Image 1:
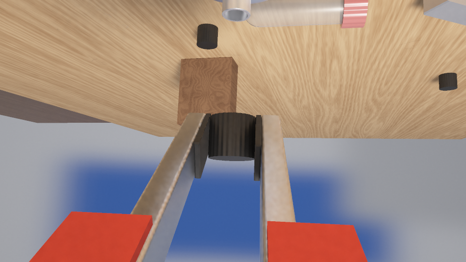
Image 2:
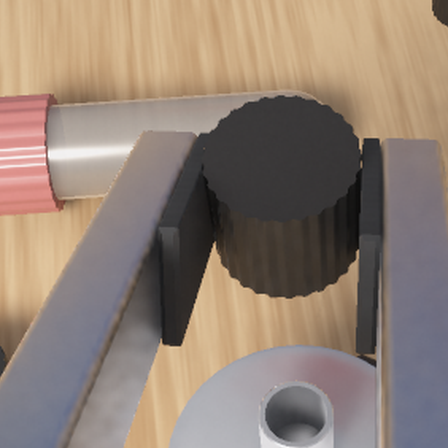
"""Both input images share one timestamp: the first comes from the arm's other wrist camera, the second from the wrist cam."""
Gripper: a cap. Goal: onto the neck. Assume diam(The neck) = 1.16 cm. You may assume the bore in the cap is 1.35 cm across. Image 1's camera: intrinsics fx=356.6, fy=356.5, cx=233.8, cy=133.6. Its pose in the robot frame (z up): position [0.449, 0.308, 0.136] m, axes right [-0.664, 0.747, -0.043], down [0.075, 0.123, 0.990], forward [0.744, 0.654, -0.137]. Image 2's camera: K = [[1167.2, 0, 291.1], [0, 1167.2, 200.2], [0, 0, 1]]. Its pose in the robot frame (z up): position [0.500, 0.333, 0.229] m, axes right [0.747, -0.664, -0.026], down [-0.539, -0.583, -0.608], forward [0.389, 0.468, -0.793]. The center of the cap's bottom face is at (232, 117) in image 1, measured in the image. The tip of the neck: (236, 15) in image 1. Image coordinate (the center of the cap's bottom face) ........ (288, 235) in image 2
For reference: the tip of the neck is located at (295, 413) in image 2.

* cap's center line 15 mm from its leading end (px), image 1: (231, 155)
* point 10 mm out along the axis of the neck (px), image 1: (235, 39)
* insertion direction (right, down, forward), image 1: [0.04, -0.99, 0.14]
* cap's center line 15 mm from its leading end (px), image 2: (282, 163)
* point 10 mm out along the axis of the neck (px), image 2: (294, 381)
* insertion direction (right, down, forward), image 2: [0.03, 0.61, 0.79]
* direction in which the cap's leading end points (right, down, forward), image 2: [0.04, 0.58, 0.81]
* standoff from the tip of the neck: 41 mm
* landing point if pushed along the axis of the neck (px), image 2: (295, 393)
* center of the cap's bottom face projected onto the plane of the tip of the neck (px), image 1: (237, 19)
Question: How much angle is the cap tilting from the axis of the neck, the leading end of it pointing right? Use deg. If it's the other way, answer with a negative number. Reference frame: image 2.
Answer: +1
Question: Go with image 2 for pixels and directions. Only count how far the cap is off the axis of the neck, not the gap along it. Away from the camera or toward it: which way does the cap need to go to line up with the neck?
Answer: toward
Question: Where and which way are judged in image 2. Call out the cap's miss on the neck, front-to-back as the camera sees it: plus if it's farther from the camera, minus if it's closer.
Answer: +3 mm
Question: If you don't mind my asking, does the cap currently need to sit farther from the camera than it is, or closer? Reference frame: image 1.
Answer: closer
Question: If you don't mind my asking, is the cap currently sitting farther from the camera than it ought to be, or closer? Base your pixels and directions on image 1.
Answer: farther
